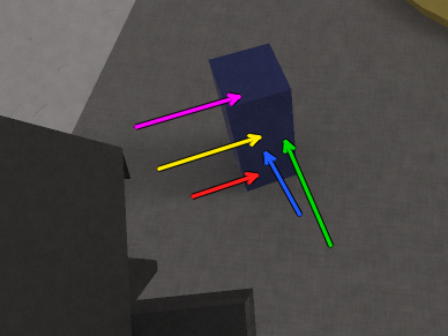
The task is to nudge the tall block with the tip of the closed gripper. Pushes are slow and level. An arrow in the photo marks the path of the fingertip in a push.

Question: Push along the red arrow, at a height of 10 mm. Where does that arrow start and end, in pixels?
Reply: From [192, 196] to [256, 175]

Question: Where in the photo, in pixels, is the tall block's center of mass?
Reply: [257, 123]

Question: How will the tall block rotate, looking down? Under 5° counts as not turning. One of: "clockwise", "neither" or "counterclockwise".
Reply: counterclockwise
